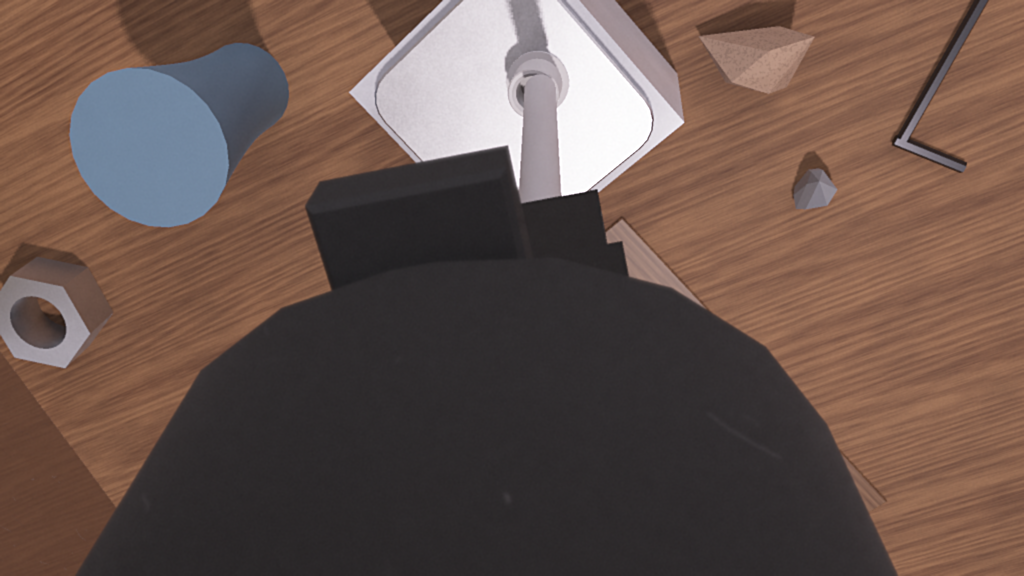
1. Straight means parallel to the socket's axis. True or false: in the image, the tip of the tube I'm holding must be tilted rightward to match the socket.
True

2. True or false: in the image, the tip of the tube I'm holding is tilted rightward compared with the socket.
False

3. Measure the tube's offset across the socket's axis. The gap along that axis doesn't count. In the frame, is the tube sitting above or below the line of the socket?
Above

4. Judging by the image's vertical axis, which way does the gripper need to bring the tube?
Down

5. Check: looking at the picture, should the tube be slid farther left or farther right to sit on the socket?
Farther left

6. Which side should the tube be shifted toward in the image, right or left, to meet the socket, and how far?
Left, 3 mm

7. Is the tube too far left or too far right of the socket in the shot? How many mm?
Right, 3 mm
